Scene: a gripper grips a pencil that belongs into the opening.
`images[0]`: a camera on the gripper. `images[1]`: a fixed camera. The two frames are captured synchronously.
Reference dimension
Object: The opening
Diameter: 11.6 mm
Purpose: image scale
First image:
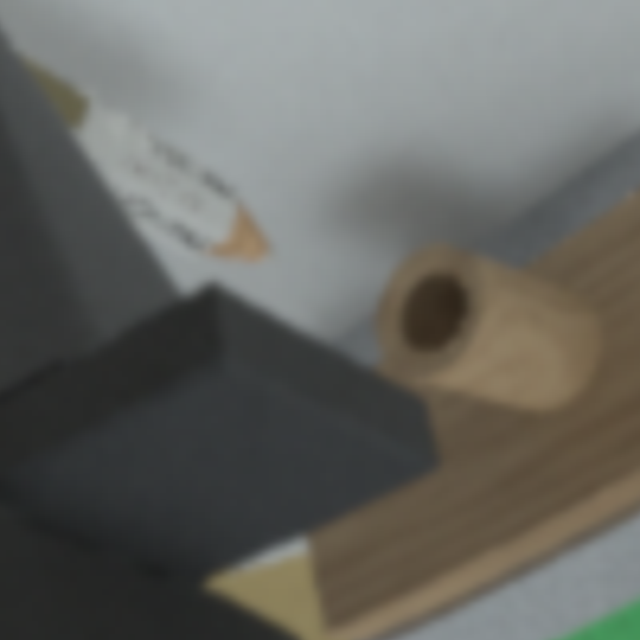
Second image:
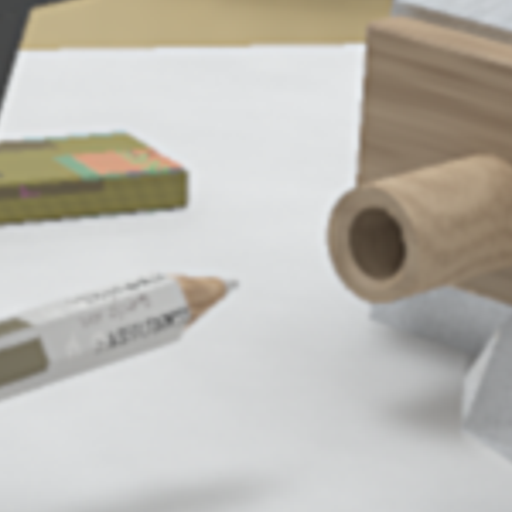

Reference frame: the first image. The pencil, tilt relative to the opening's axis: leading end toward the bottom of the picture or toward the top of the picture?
down
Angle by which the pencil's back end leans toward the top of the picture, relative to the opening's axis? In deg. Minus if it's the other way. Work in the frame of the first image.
8.2
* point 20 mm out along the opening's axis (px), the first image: [332, 278]
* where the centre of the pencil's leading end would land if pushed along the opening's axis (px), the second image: [372, 244]
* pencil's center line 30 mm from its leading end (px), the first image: [111, 160]
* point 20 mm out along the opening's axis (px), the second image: [285, 269]
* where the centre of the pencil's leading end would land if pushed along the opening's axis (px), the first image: [428, 311]
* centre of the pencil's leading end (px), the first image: [275, 259]
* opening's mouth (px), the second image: [371, 245]
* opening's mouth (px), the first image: [428, 310]
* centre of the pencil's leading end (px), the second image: [237, 282]
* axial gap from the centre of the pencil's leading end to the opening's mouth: 30.8 mm
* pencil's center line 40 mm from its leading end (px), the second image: [20, 353]
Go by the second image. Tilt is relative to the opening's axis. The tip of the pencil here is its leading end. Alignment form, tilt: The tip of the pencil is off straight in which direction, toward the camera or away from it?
The tip is off straight by 8.0° toward the camera.
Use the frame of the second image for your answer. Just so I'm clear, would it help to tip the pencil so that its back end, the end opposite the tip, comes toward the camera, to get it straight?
Yes
